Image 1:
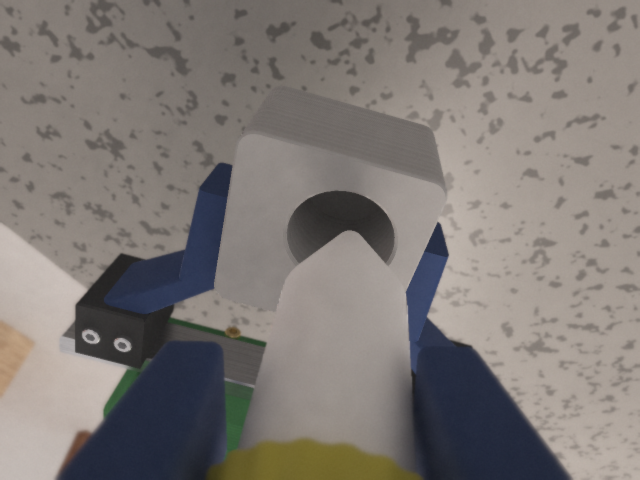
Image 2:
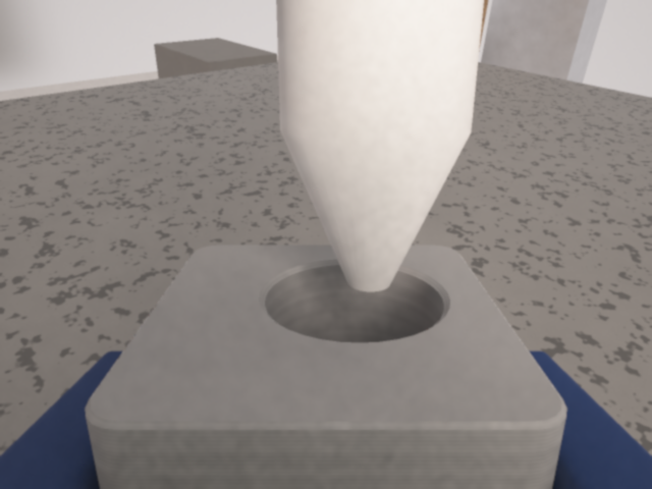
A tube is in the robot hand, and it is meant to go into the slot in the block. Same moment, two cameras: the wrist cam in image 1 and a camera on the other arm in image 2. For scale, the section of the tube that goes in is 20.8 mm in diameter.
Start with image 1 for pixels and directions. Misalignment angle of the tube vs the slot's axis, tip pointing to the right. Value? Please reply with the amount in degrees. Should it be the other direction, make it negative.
0
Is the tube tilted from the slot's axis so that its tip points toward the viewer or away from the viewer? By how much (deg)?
0°
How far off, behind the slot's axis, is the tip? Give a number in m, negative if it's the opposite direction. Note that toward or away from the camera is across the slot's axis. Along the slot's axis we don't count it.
-0.001
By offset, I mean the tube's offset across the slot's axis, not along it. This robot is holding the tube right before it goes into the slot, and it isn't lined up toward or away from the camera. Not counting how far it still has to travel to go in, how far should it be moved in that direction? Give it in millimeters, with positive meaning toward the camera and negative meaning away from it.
-1 mm
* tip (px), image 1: (350, 241)
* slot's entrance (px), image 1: (339, 240)
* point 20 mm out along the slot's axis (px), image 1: (330, 306)
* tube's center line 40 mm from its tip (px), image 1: (331, 411)
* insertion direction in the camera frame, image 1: [0.11, -0.54, 0.83]
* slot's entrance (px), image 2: (353, 293)
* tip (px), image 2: (369, 282)
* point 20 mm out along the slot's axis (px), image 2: (357, 126)
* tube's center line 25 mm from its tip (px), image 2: (375, 67)
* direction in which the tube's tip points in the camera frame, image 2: [0.00, 0.94, 0.34]
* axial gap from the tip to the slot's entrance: 0.001 m
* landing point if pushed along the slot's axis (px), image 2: (368, 289)
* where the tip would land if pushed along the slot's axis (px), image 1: (350, 239)
